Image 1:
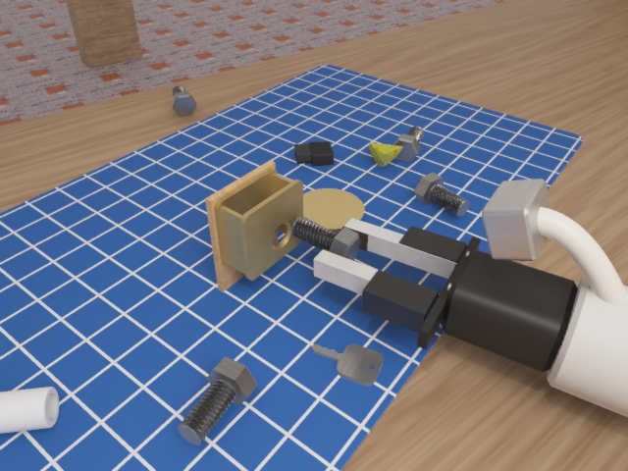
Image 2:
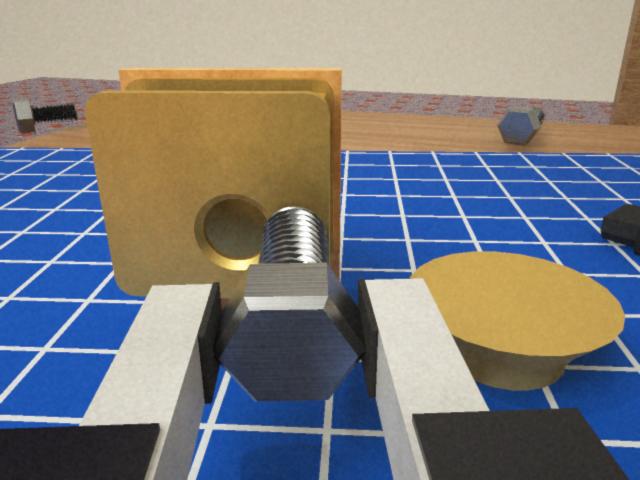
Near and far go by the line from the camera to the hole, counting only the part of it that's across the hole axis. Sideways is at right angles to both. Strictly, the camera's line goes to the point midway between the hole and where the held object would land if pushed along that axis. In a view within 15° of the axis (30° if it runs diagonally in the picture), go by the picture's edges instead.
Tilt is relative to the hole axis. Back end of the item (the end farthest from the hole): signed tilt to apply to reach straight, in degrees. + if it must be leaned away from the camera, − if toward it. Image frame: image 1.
-8°

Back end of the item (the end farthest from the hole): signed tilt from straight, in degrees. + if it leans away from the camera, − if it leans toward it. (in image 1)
8°

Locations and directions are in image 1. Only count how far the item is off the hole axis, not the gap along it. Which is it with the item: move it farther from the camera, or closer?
Move it closer to the camera, 10 mm.

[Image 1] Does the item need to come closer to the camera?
Yes.

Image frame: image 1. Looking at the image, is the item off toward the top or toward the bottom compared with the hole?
It's off toward the top of the image.

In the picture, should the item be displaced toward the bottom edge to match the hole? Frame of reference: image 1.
Yes

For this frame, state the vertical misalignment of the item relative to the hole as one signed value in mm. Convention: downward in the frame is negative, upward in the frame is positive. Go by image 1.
+12 mm
